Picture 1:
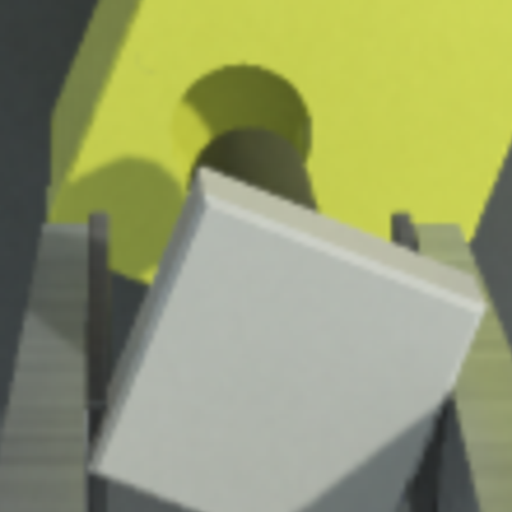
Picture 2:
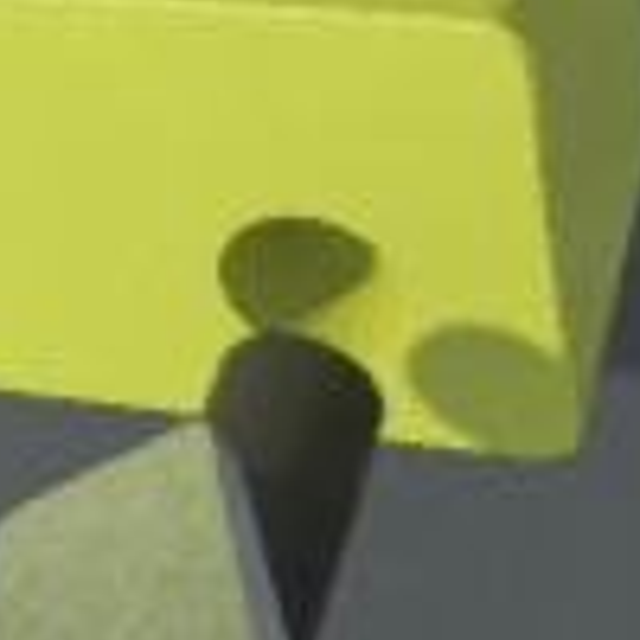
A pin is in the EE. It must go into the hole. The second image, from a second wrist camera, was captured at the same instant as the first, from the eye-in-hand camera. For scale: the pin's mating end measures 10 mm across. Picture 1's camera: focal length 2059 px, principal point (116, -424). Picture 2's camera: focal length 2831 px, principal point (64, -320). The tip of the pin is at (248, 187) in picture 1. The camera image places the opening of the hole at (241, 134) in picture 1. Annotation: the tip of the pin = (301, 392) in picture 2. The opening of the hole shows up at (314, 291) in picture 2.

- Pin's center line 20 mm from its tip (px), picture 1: (266, 282)
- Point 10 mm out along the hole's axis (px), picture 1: (251, 173)
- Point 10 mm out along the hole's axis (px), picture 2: (270, 414)
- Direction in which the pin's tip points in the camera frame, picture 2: [0.32, -0.56, 0.77]
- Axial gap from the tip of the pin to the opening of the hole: 9 mm
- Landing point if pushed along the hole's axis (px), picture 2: (338, 287)
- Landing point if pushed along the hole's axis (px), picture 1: (240, 153)
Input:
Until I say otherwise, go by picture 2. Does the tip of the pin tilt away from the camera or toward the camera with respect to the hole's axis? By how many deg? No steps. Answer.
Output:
1 degree toward
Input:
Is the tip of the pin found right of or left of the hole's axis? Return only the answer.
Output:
Right
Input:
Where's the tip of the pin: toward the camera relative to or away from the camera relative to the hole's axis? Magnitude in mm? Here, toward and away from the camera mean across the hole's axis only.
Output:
1 mm toward
